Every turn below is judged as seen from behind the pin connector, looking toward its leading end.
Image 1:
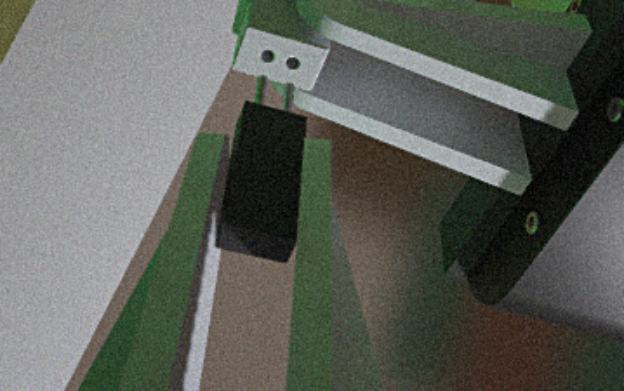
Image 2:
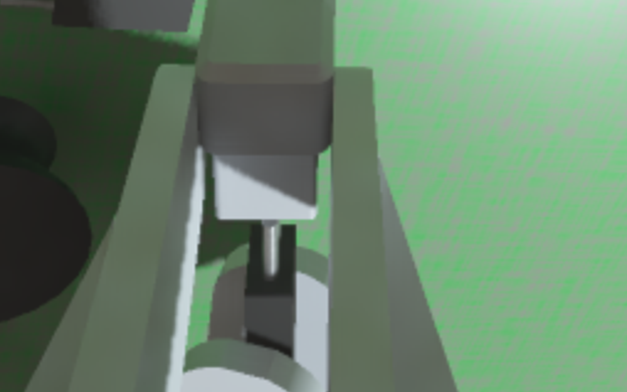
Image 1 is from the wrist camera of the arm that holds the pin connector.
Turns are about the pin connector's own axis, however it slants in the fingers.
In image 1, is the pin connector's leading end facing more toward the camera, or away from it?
away

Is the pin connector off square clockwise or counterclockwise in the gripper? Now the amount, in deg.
clockwise, 15°

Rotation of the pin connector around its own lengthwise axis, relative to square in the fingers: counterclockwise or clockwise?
clockwise
